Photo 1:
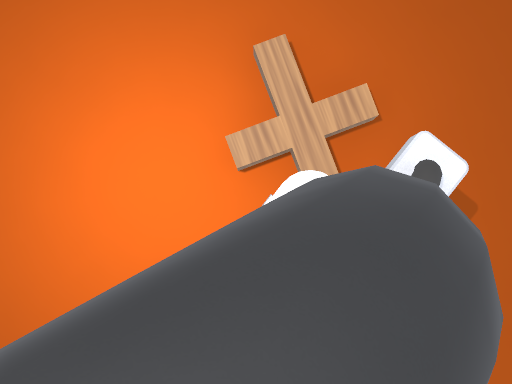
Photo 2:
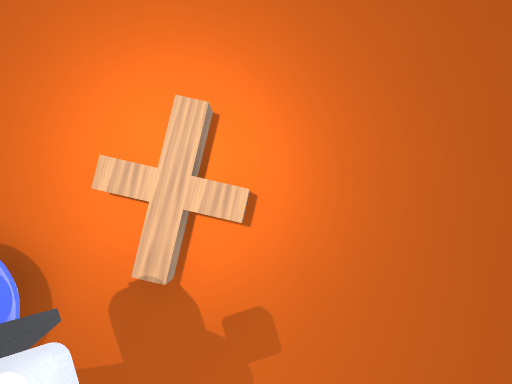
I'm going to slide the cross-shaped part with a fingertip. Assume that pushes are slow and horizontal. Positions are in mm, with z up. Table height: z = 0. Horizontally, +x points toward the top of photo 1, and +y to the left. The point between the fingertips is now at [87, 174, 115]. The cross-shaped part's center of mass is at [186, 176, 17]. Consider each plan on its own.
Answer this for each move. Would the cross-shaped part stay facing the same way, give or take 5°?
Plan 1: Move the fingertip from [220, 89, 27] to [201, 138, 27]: Yes
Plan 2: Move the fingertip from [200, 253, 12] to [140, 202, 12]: No
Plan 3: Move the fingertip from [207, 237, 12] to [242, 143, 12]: No
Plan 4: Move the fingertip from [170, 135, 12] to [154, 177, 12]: No
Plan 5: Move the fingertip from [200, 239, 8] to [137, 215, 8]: No
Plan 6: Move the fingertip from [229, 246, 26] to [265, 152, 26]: No
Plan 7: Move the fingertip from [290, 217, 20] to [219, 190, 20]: Yes
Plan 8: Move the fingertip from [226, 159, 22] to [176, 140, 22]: No
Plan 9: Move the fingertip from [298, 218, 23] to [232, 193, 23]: Yes
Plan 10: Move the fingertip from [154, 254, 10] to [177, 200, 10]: Yes
